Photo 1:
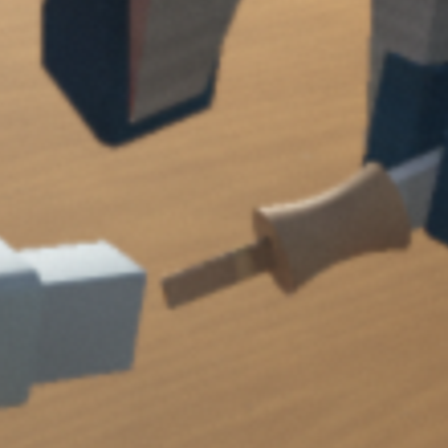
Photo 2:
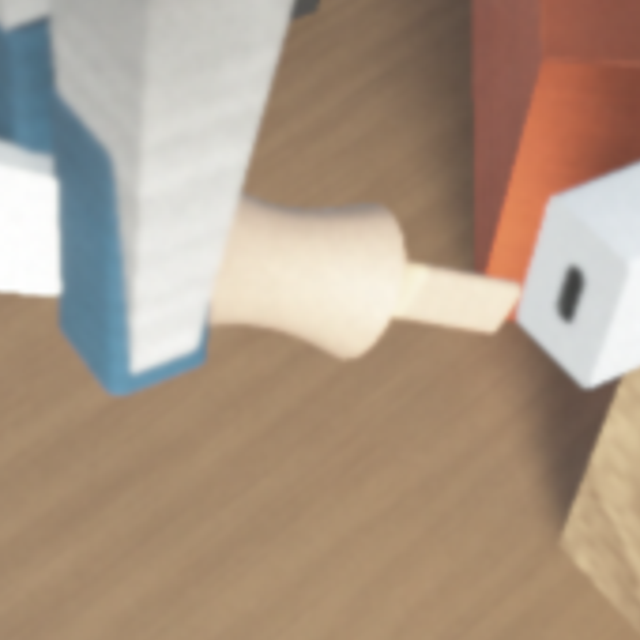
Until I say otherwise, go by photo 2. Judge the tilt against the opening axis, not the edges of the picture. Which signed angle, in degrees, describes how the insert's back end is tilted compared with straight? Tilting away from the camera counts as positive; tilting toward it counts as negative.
-11°
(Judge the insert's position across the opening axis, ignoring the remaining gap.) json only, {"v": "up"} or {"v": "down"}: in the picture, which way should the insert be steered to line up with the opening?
{"v": "down"}
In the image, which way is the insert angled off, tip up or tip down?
Tip down
